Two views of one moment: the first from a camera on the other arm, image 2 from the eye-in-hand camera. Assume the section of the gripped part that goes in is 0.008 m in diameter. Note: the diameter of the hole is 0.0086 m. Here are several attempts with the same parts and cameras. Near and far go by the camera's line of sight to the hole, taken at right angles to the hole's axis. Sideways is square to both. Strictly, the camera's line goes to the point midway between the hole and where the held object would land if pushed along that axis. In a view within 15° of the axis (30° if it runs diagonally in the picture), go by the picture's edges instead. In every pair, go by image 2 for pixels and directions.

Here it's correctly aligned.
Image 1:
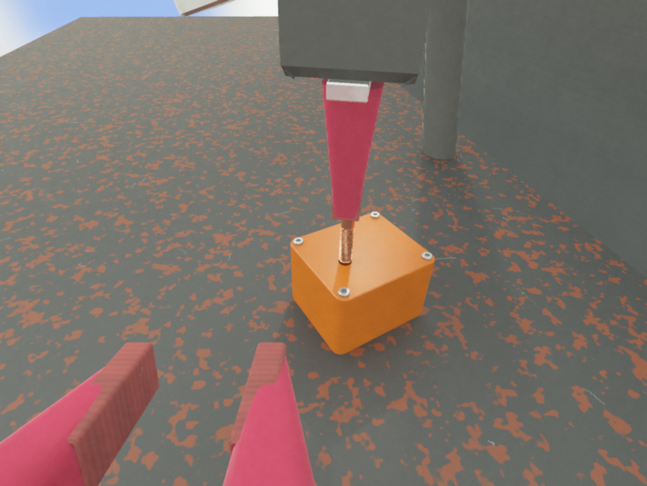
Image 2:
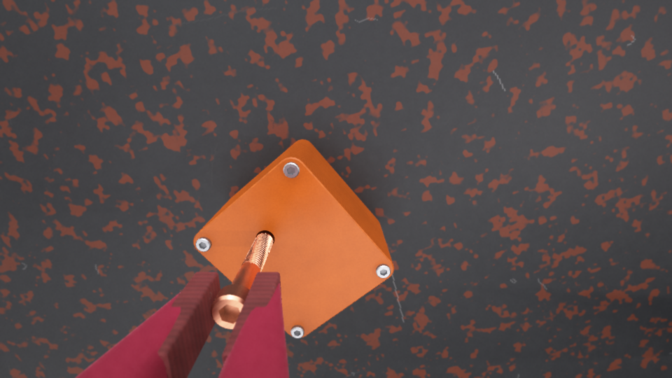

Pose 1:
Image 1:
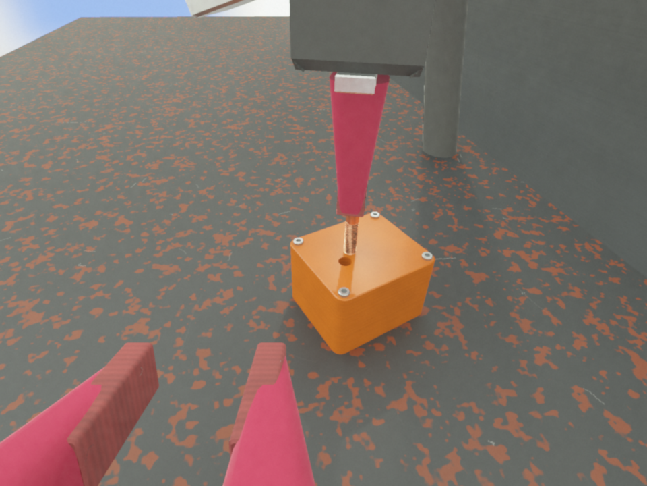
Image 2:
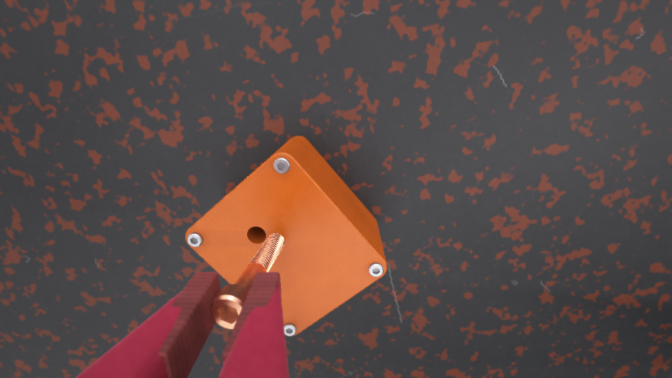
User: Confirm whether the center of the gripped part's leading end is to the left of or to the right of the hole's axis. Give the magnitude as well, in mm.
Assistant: 9.0 mm right
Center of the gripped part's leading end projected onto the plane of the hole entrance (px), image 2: (277, 239)

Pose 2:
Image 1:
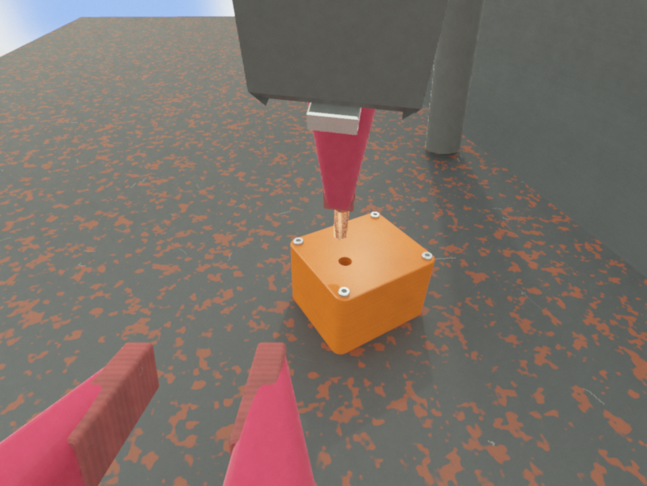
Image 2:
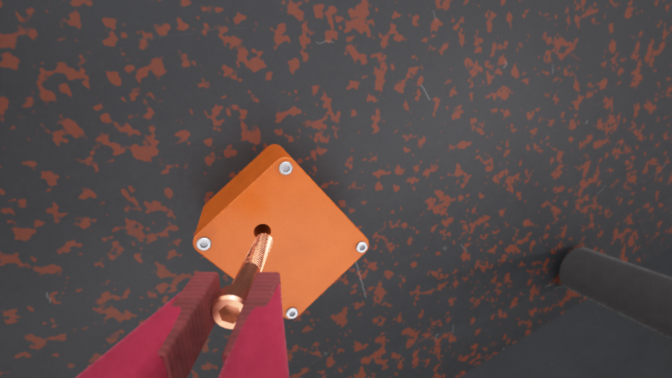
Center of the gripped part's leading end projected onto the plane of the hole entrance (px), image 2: (261, 224)
